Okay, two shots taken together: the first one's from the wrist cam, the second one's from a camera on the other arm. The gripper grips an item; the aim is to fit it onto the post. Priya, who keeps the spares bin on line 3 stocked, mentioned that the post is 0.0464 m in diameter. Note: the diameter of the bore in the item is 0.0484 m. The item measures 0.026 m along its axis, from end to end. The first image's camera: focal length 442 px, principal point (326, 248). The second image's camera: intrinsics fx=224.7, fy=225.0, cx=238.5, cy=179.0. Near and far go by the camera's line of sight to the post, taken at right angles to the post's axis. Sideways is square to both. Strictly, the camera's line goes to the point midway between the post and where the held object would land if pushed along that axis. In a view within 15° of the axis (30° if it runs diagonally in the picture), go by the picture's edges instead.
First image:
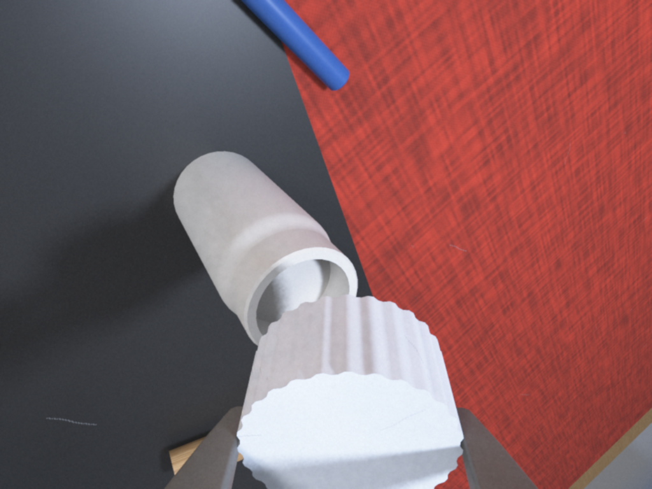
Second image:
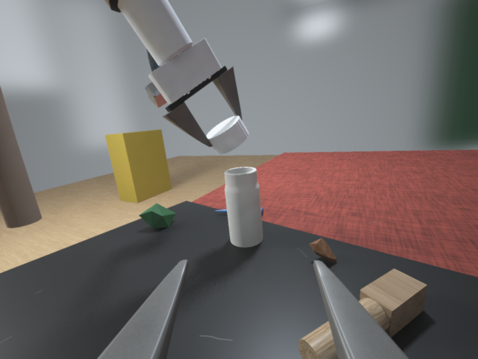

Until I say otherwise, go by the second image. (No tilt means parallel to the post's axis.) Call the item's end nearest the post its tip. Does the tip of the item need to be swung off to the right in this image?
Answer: No.
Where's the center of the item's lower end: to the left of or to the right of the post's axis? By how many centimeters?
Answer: 0.76 cm left
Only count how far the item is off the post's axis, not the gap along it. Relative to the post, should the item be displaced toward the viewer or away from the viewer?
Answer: Toward the viewer
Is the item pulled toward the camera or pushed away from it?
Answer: pushed
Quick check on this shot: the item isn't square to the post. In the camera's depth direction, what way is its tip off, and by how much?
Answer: Away from the camera, 15°
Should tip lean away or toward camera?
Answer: toward
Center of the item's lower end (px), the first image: (347, 368)
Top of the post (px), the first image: (305, 304)
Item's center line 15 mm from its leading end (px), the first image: (348, 412)
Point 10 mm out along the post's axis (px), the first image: (317, 320)
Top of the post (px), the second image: (240, 170)
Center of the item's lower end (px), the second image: (232, 142)
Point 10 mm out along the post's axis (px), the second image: (239, 163)
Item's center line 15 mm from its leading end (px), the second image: (226, 133)
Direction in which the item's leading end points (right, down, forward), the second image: [0.51, 0.74, 0.45]
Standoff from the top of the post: 3.99 cm
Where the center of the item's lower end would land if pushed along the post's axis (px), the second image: (235, 170)
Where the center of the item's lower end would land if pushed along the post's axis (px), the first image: (291, 294)
